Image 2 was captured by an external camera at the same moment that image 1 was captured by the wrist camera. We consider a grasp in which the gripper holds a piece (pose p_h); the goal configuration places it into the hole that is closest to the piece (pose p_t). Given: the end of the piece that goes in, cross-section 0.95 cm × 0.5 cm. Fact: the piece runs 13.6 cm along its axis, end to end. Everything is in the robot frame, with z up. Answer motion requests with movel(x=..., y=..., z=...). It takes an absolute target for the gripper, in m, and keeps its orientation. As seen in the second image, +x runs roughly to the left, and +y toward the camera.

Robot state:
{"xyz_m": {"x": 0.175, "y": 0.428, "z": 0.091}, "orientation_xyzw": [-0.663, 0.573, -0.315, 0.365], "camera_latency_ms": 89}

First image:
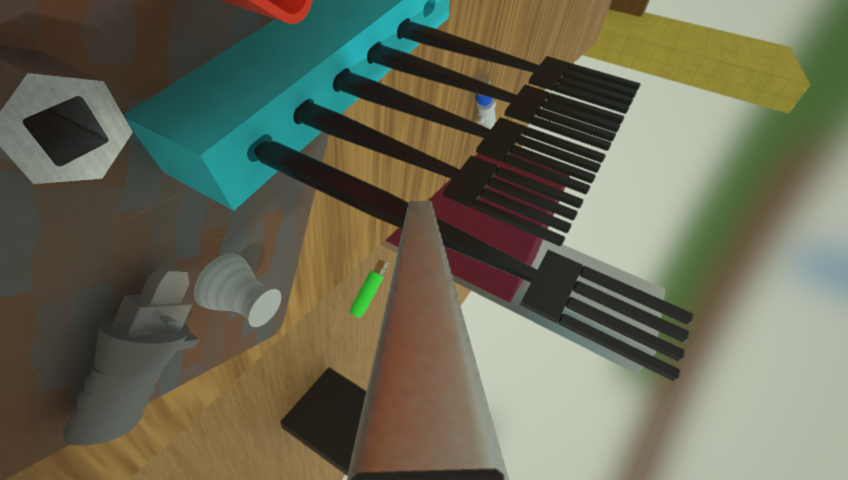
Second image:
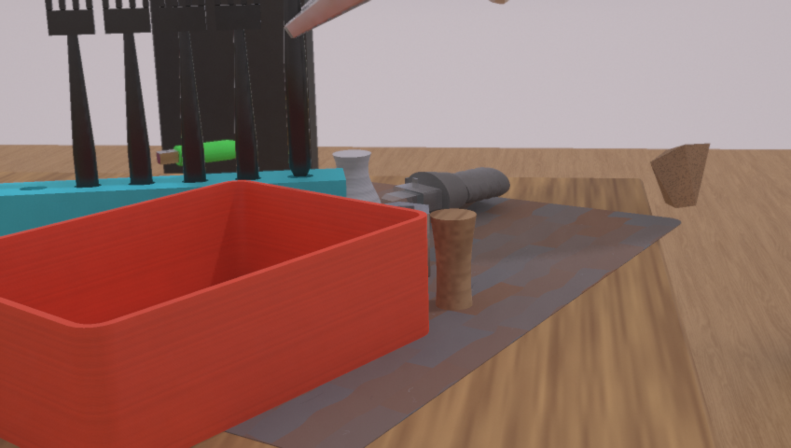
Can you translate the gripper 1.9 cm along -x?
movel(x=0.156, y=0.428, z=0.091)
